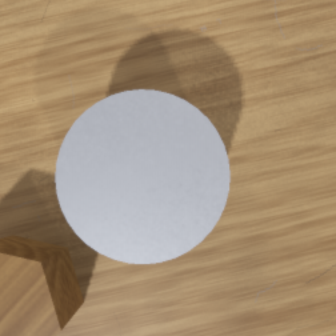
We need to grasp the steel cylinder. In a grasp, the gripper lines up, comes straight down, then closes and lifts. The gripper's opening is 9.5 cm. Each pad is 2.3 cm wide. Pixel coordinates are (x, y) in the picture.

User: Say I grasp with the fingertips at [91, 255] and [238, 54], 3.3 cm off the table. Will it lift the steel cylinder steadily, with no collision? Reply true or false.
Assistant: true
